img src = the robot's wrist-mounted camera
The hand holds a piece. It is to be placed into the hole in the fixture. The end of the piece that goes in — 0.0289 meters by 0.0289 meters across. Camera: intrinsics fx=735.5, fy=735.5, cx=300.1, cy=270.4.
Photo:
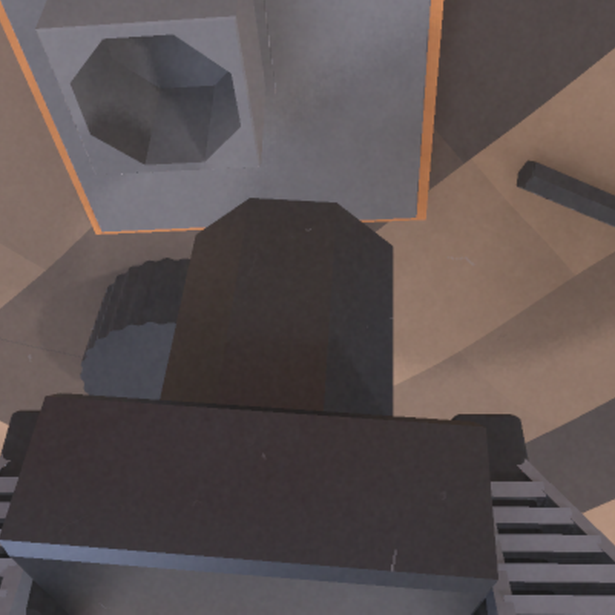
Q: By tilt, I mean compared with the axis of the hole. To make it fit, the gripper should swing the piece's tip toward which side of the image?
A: Left
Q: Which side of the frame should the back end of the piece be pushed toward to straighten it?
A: Right
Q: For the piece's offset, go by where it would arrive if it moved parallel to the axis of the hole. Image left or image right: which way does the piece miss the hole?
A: Image right
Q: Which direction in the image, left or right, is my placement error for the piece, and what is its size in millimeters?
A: Right, 25.3 mm
